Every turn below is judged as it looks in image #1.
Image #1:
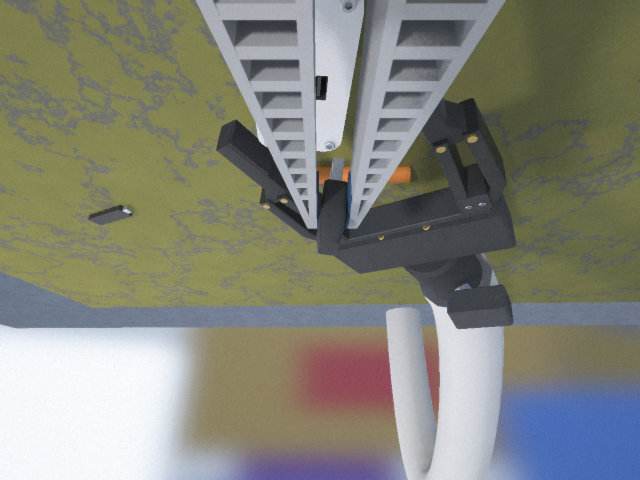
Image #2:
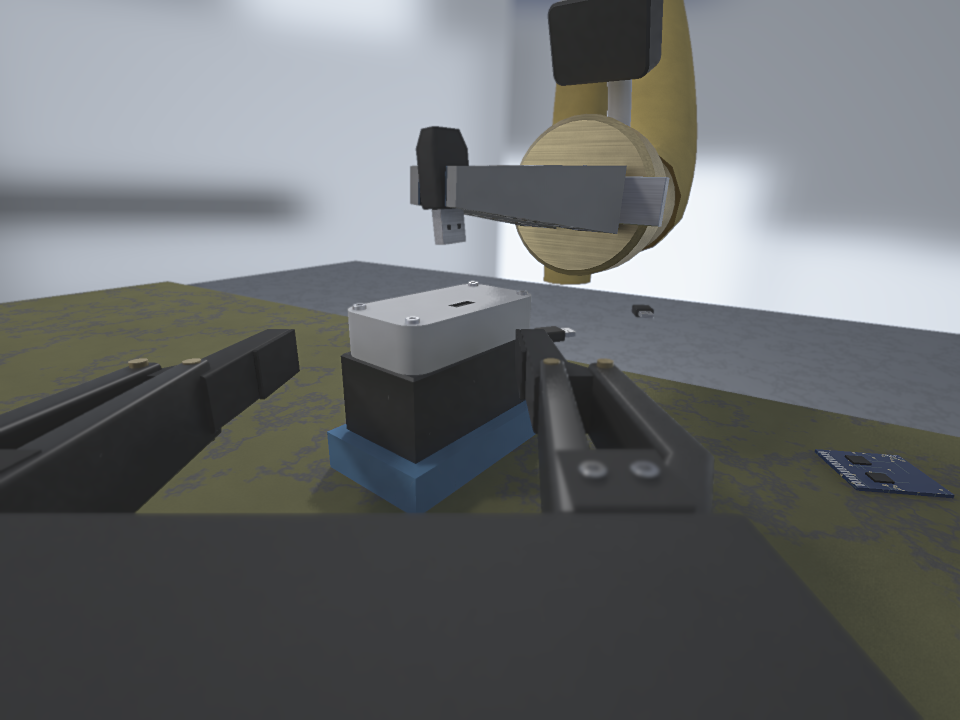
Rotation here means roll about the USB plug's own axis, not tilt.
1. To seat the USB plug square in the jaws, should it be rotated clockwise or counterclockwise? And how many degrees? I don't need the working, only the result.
Counterclockwise, 4 degrees
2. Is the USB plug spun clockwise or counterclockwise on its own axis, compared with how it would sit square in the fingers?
Clockwise
